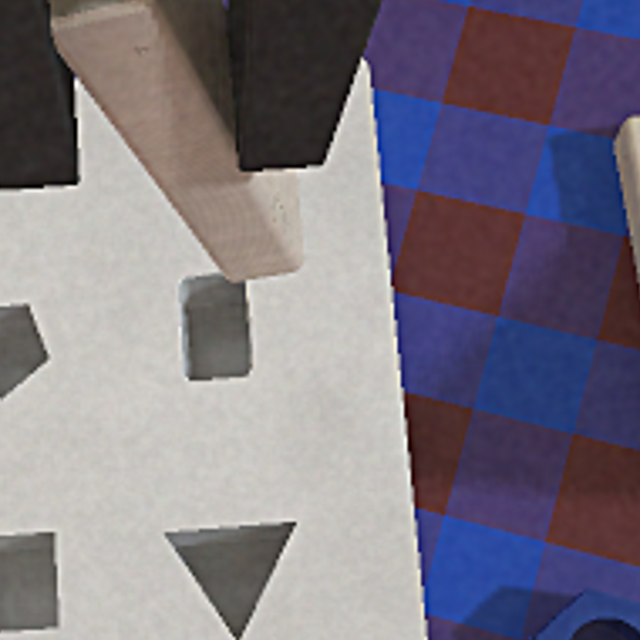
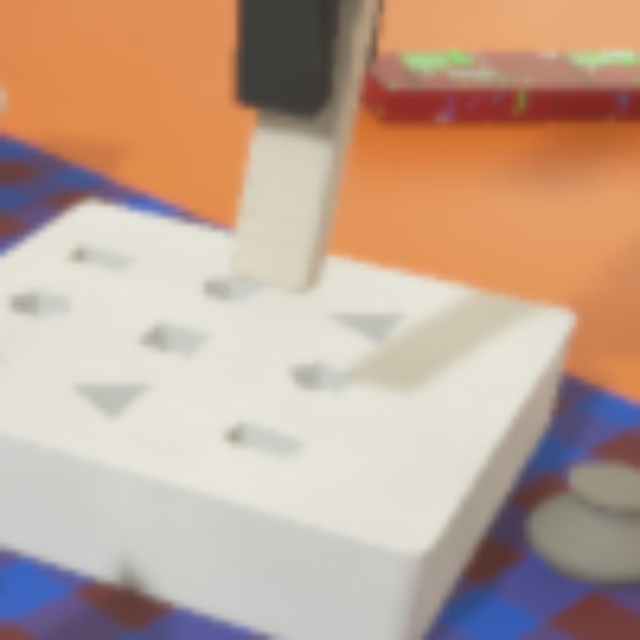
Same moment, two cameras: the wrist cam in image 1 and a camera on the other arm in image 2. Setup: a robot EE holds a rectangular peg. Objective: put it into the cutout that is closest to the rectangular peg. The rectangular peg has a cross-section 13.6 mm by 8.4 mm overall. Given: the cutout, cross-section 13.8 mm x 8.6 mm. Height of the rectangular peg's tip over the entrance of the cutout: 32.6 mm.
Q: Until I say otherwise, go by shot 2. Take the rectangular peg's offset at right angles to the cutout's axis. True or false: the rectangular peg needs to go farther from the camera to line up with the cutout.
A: True
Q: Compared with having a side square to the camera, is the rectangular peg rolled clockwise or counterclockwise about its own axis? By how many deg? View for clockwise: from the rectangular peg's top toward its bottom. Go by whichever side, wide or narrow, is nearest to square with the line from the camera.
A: Can't tell exactly from this view: probably between 31° clockwise and 4° counterclockwise. I'd look again from closer, or from another side.
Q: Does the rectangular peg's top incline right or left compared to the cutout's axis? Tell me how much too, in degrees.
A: right, 4°
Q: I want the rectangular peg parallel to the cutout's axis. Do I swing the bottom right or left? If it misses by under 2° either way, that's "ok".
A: right
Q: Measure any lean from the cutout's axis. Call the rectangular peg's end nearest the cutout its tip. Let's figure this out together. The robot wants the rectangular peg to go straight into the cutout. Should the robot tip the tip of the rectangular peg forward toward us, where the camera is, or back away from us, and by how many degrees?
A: Back away from us, 9 degrees.
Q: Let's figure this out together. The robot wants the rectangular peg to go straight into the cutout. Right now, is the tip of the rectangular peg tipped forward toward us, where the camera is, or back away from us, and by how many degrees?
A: Forward toward us, 9 degrees.
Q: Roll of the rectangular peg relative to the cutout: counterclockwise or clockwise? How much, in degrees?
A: 0°
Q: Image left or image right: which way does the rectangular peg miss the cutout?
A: Image left
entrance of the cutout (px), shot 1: (214, 326)
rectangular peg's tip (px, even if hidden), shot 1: (260, 216)
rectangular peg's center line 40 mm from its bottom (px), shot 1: (144, 18)
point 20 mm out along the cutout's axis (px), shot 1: (200, 271)
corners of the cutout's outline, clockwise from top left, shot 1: (177, 278), (244, 271), (252, 375), (184, 381)
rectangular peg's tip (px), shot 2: (274, 281)
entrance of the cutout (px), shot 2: (265, 439)
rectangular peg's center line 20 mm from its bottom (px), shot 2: (298, 154)
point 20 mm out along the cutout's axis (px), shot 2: (278, 335)
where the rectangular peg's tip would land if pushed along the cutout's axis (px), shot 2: (252, 457)
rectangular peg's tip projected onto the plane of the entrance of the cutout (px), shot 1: (272, 316)
